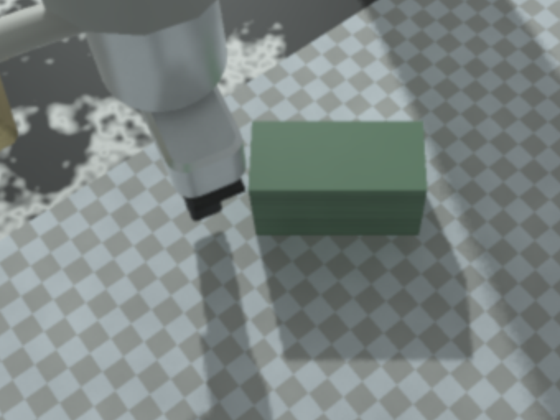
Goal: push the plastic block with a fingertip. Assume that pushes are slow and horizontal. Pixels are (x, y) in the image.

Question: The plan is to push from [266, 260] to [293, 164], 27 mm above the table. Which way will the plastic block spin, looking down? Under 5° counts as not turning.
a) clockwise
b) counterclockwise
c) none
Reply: a

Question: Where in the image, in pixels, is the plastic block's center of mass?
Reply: [337, 179]

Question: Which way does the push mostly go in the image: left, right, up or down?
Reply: up
